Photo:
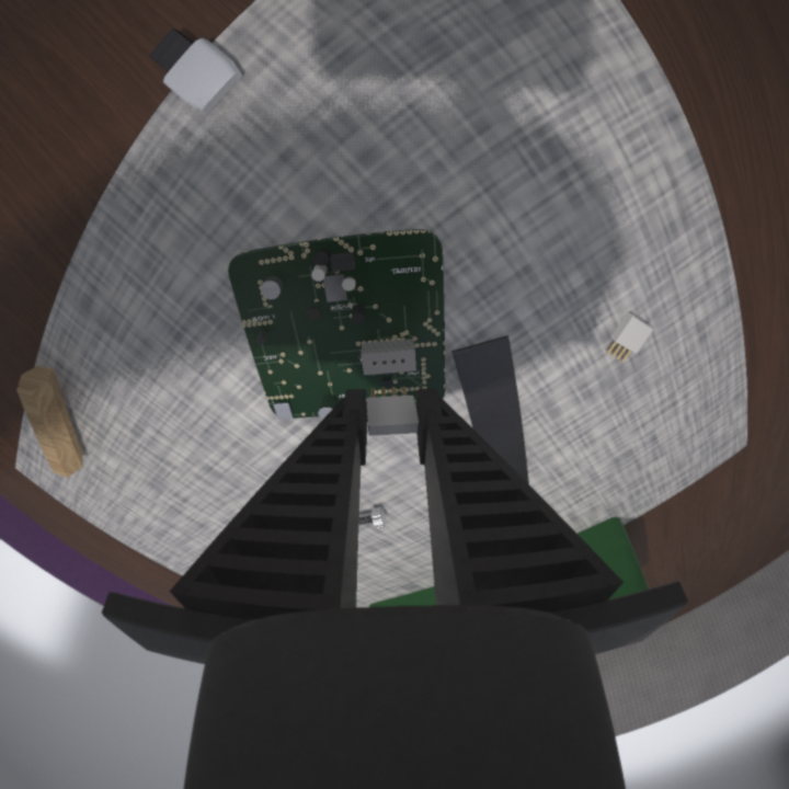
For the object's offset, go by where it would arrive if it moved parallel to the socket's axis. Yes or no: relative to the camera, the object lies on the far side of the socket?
Yes
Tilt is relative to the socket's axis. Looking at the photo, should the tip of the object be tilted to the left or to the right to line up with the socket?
To the right.
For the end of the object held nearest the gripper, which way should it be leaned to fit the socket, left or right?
left
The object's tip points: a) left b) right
a
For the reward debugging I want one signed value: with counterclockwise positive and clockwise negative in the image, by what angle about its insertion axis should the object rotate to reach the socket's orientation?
5°
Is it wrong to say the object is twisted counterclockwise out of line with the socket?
Yes
